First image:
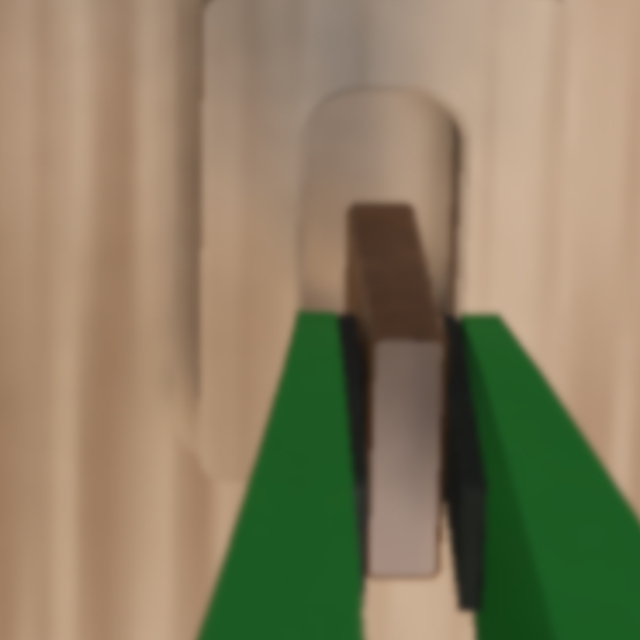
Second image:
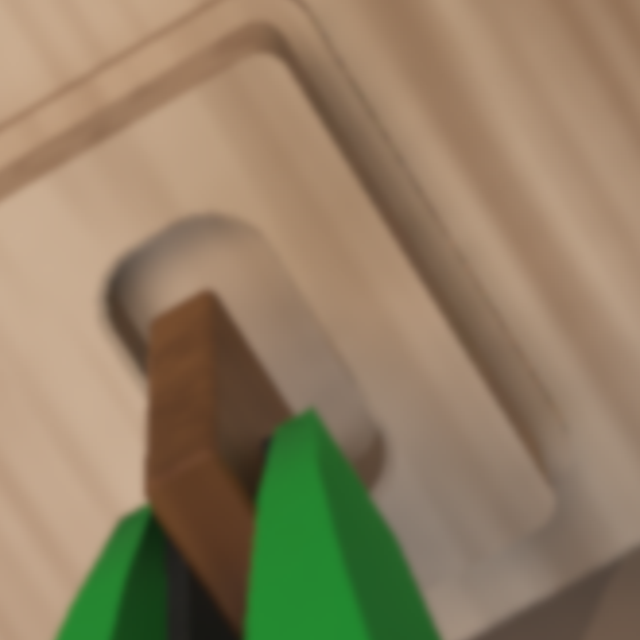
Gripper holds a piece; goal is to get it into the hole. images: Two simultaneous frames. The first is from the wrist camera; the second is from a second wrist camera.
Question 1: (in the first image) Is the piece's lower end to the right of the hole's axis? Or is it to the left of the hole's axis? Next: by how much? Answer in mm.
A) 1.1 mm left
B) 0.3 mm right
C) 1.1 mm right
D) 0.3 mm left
A

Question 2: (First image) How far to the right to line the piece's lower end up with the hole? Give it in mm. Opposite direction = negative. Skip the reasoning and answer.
1.1

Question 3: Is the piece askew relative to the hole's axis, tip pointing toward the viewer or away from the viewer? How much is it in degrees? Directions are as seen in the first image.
0°

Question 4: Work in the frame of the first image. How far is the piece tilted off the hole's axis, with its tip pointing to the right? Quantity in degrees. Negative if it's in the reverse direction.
0

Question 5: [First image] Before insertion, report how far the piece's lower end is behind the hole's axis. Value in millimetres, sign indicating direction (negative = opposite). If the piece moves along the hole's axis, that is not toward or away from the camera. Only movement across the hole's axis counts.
1.6
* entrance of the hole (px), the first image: (382,242)
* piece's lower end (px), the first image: (378,309)
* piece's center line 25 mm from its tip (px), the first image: (404,454)
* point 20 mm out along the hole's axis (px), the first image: (401,342)
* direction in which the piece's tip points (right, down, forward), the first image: [-0.03, -0.22, 0.98]
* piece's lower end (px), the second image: (245,405)
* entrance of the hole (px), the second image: (246,382)
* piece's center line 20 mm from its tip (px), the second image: (251,540)
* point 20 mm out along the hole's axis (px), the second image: (252,507)
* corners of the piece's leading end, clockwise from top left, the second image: (144,320), (211,282), (343,489), (278,526)
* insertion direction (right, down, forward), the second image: [0.02, -0.25, 0.97]
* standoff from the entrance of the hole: 9.0 mm
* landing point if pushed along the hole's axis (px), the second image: (242,353)
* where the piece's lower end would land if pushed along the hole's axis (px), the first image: (370,266)
